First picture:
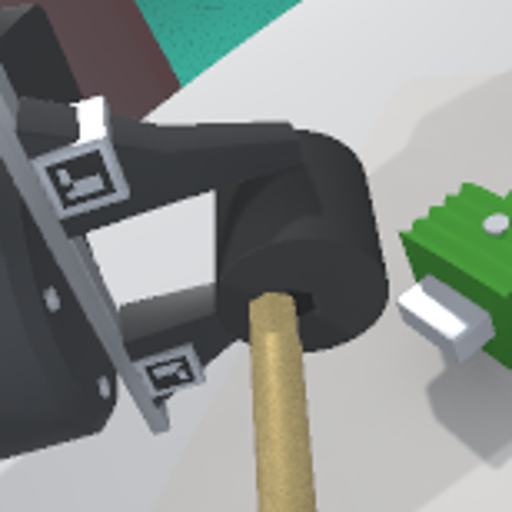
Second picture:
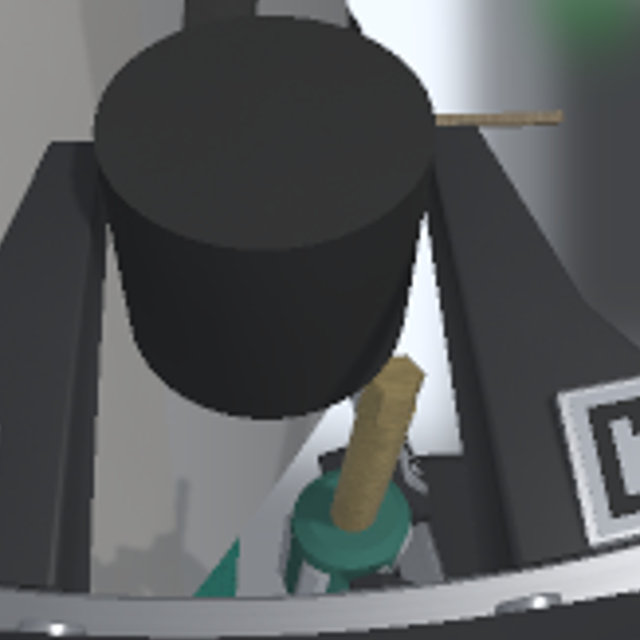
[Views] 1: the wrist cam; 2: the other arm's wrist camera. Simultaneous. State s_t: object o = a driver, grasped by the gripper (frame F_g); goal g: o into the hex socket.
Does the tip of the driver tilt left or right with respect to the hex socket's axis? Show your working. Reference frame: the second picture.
Tip at (396, 374)
50 mm back along its center line: (359, 493)
If it were straight, that would be at (370, 491)
The difference has a component of 10.6 px left
At about 5.09 px/mm, that's 10.6 / 5.09 = 2.1 mm
Its rear end leans asin(2.1 / 50) = 2° that way, so its tip points right
Answer: Right
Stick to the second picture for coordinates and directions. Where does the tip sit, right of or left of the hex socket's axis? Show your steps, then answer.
Tip at (396, 374), hex socket at (254, 314)
Gap along the axis ≈ 16.7 mm
Pushed straight in, it lands at (407, 317)
Its miss has a component of 153.3 px right
Scale that way ≈ 7.1 px/mm
Offset = 153.3 / 7.1 = 21.6 mm
Answer: Right
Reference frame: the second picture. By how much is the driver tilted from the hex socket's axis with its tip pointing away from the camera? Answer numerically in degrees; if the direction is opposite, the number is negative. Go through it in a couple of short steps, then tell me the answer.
Tip at (396, 374)
50 mm back along its center line: (359, 493)
If it were straight, that would be at (370, 491)
The difference has a component of 2.2 px towards the camera
At about 4.31 px/mm, that's 2.2 / 4.31 = 0.5 mm
Its rear end leans asin(0.5 / 50) = 1° that way, so its tip points away from the camera
Answer: 1
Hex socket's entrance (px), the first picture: (294, 307)
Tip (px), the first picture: (272, 304)
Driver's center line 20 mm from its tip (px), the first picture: (279, 394)
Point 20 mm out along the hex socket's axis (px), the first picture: (300, 380)
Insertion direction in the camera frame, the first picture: [-0.06, -0.84, 0.54]
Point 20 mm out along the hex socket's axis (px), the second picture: (256, 381)
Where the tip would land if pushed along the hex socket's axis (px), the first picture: (268, 243)
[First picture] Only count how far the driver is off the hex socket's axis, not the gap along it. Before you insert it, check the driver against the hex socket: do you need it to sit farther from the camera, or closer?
Farther
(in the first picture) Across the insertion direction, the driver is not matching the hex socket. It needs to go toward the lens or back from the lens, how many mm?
Back from the lens, 21.2 mm.
